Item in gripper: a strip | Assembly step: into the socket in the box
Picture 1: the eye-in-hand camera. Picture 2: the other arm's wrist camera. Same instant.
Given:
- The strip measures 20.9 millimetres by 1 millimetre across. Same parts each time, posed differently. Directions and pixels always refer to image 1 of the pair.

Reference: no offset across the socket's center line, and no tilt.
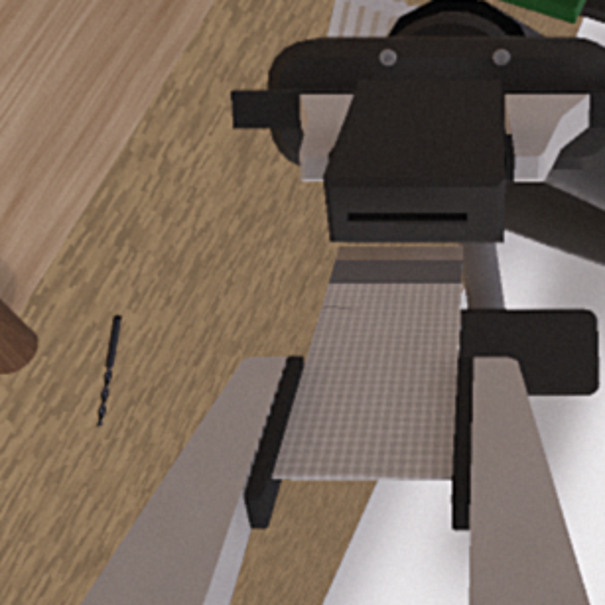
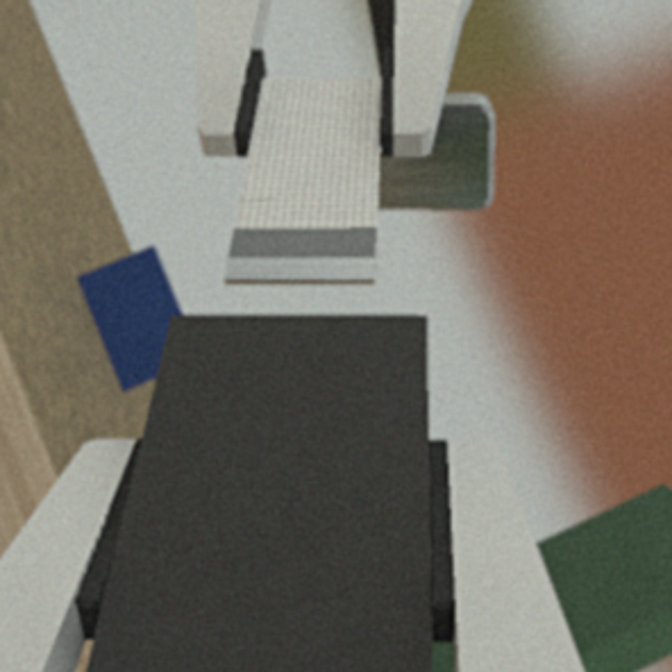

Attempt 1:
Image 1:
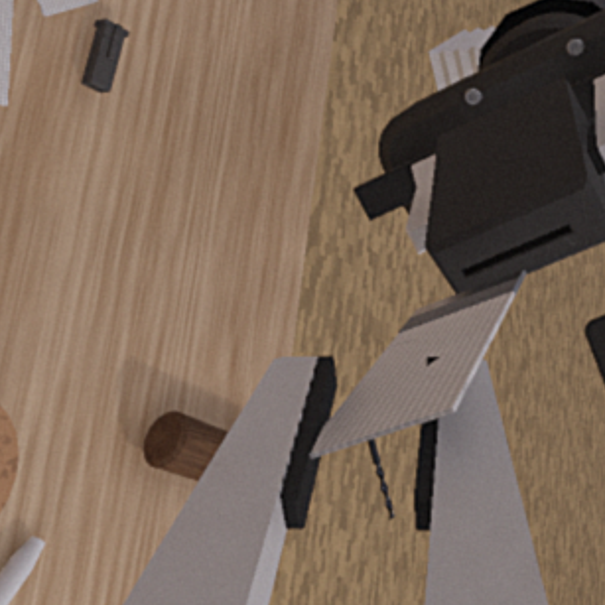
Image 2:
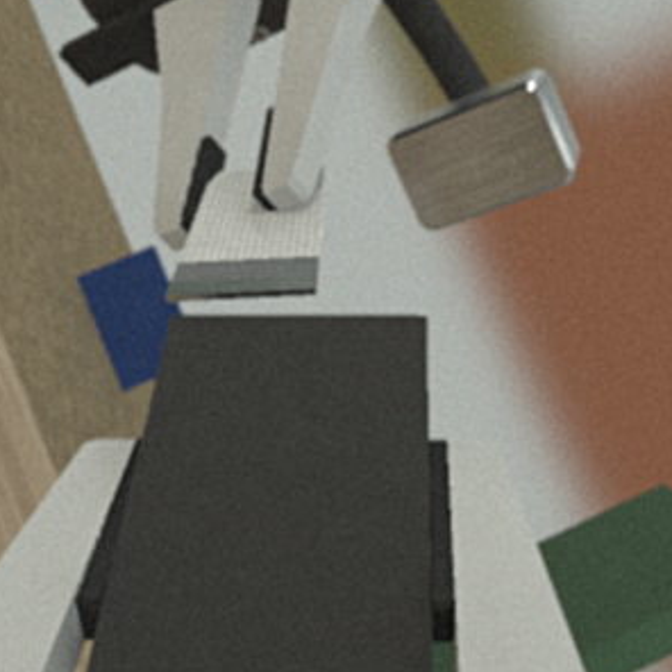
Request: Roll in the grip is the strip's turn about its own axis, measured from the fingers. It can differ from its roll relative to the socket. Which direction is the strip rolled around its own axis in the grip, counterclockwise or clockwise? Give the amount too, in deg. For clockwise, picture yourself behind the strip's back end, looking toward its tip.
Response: 25.2° counterclockwise
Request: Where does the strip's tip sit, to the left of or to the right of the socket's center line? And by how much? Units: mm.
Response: 8.0 mm left
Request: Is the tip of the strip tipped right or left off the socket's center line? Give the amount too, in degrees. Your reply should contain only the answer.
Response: 12.2° right
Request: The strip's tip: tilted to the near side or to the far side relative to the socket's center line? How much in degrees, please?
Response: 16.8° to the far side
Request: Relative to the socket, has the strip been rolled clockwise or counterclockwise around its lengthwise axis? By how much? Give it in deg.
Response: 0.5° clockwise
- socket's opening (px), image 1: (515, 251)
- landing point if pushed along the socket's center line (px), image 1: (471, 262)

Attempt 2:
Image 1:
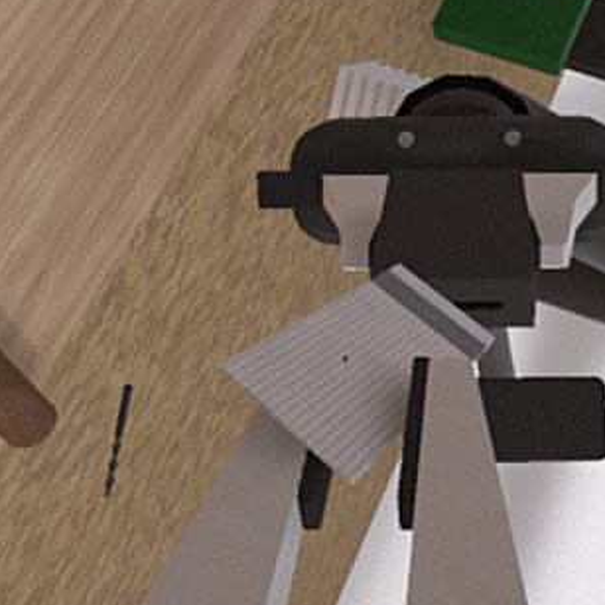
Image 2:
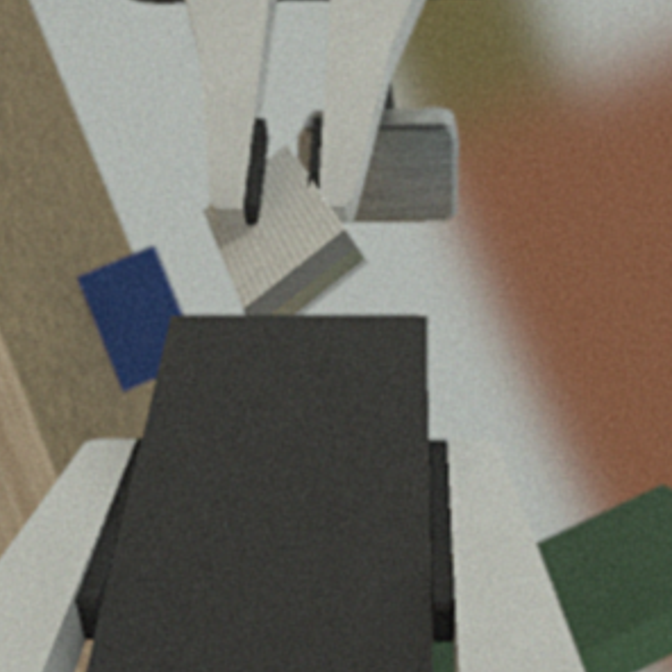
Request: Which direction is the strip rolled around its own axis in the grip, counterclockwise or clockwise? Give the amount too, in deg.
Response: 31.7° clockwise
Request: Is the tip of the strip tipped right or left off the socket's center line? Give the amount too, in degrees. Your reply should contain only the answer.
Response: 22.7° right
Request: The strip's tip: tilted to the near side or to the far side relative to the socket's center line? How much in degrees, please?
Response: 15.2° to the far side
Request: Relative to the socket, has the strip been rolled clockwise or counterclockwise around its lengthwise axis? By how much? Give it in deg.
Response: 28.9° clockwise
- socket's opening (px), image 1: (446, 306)
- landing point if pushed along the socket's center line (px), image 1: (447, 254)
